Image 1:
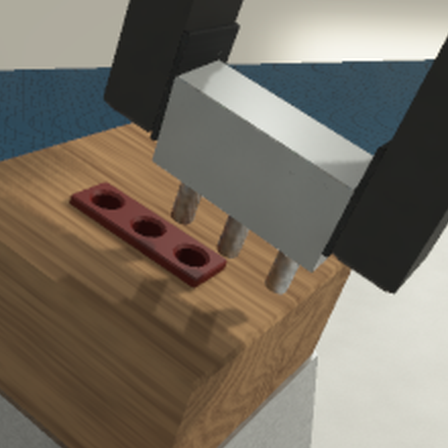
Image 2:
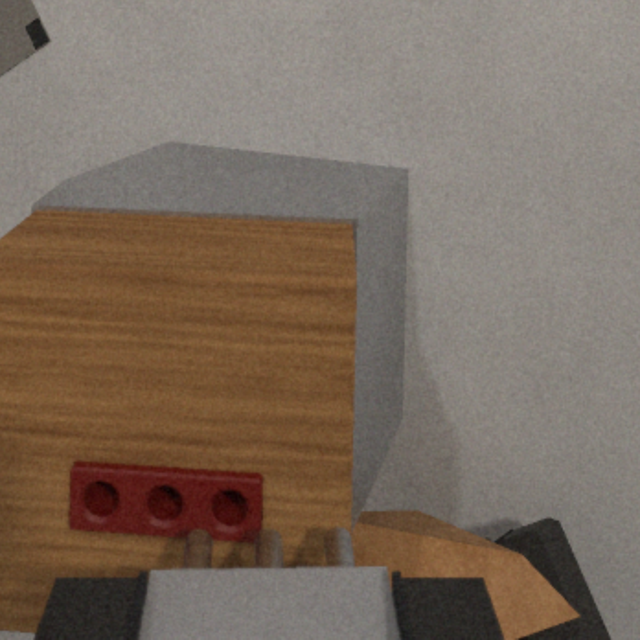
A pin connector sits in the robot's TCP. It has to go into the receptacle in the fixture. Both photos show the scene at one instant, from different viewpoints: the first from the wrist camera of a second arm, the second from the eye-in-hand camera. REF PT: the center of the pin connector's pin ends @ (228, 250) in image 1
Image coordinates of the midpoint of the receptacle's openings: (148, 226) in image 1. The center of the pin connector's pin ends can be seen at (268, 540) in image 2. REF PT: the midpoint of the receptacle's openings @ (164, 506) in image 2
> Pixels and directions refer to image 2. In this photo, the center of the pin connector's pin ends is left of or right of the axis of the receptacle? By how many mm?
Right, 19.4 mm
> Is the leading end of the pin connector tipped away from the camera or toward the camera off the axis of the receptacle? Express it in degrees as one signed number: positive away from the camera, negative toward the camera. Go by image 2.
-5
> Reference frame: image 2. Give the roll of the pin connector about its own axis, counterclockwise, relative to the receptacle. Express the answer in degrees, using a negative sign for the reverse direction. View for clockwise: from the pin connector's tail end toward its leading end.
1
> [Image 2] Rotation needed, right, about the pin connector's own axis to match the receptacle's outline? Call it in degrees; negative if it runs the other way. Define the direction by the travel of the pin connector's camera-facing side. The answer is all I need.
1
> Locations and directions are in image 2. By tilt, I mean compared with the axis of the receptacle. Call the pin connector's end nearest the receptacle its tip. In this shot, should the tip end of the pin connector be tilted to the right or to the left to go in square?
It should be tilted to the right.
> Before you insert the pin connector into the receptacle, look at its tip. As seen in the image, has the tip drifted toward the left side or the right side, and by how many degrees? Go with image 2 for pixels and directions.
The left side, 6 degrees
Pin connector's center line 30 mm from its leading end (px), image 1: (277, 126)
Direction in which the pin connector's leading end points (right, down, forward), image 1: [-0.28, 0.74, 0.62]
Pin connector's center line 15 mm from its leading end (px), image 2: (269, 618)
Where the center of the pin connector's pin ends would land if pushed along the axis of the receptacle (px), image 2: (271, 515)
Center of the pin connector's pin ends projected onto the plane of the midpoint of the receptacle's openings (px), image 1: (219, 274)
